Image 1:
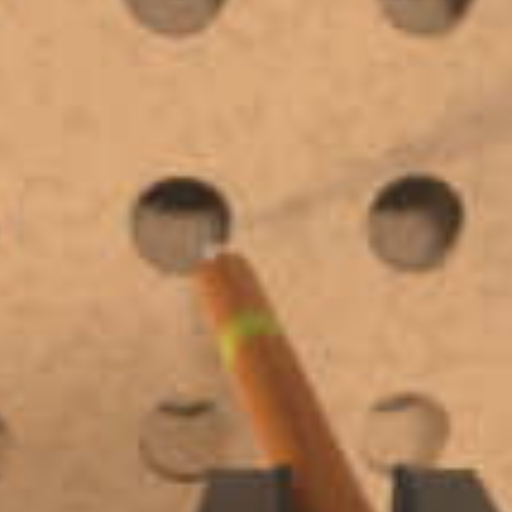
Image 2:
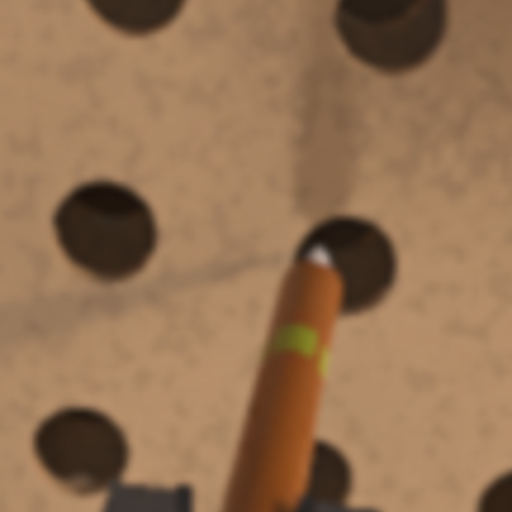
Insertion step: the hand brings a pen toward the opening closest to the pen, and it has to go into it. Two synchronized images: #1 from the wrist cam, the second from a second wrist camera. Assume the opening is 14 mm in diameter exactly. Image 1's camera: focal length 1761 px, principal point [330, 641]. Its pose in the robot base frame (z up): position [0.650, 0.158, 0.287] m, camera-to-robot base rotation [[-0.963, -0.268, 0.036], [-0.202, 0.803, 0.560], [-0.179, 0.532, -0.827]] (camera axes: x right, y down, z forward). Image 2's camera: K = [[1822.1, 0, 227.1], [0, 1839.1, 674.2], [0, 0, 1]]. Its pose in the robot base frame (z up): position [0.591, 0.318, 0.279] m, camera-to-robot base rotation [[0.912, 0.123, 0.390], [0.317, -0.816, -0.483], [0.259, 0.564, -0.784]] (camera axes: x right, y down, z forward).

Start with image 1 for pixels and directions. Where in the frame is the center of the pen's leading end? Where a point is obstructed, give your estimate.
[210, 245]

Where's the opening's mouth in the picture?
[181, 226]

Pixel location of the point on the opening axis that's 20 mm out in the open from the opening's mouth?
[184, 282]

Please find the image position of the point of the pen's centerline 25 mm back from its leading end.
[241, 313]

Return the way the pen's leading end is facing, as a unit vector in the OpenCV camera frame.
[-0.21, -0.52, 0.83]

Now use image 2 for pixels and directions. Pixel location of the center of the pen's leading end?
[319, 250]

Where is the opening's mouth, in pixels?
[344, 267]

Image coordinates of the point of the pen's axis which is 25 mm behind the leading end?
[302, 326]

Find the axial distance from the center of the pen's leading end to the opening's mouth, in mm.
1.3

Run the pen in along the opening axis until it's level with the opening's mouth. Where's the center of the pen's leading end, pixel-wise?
[318, 246]

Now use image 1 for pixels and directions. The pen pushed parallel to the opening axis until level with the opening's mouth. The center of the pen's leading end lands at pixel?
[210, 242]

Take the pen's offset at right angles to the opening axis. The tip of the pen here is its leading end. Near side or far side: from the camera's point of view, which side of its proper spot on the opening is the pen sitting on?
Far side

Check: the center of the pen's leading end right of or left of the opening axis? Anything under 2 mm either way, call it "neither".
right

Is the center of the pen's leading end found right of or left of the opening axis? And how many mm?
3.8 mm right

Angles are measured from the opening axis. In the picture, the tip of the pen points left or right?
left

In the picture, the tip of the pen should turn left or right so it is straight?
right

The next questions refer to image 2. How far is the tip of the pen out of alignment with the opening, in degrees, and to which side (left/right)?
6.9 degrees, right

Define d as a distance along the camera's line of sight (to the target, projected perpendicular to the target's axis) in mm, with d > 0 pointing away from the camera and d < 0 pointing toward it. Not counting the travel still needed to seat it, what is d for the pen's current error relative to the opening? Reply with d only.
-3.2

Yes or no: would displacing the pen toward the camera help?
No
